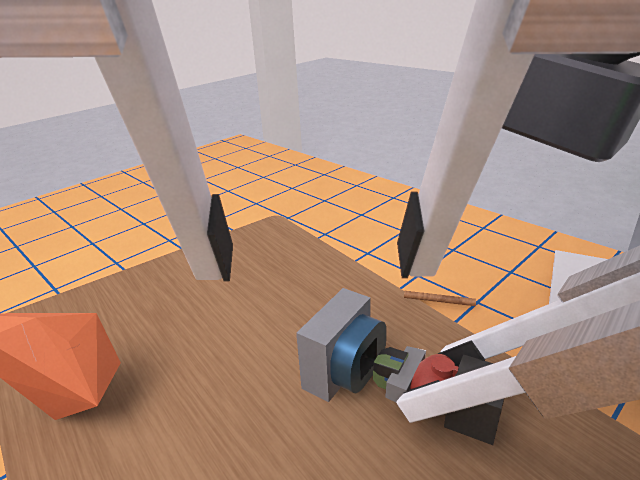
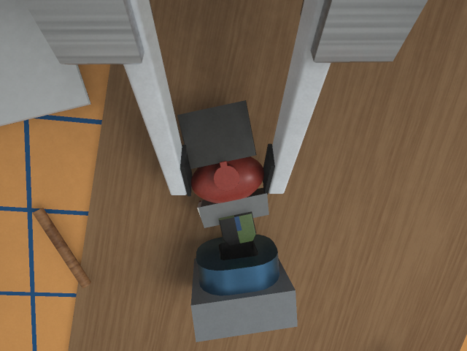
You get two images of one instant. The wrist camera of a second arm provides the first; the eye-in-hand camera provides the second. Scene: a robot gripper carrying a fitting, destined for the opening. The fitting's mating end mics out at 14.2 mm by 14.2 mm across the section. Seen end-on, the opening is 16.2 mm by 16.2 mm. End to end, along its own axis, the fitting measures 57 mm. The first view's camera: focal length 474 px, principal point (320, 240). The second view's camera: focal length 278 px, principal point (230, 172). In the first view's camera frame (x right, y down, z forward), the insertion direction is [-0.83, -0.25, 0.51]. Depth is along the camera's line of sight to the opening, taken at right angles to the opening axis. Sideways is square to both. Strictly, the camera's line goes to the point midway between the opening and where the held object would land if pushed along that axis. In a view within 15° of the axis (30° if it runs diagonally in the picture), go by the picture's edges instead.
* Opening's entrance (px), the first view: (368, 359)
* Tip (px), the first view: (377, 364)
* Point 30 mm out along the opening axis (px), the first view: (426, 383)
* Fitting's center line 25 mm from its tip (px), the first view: (428, 381)
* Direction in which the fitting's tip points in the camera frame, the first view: [-0.88, -0.20, 0.42]
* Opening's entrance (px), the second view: (237, 249)
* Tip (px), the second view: (240, 237)
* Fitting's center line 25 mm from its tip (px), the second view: (228, 184)
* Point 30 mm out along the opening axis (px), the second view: (231, 184)
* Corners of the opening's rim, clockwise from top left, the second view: (218, 243), (252, 239), (258, 255), (220, 260)
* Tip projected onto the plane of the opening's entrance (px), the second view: (241, 249)
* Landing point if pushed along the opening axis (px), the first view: (367, 359)

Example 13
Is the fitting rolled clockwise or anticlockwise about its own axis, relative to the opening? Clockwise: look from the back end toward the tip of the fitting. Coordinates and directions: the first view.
Clockwise

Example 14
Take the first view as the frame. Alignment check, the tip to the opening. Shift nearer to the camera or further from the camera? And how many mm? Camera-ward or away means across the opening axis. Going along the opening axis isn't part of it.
1.8 mm further

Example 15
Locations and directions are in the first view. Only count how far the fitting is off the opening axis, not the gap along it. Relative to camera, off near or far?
Near

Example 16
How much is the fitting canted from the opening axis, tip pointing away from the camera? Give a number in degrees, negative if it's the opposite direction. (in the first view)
-4.5

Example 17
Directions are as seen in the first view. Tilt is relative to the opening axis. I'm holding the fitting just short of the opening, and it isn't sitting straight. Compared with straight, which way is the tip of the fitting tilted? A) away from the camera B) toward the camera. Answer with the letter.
B

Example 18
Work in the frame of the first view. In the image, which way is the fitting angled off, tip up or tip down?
Tip down

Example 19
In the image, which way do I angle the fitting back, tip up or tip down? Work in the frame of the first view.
Tip up

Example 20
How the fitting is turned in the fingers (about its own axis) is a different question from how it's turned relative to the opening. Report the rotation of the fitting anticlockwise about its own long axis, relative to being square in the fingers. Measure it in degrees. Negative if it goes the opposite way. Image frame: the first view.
0.0
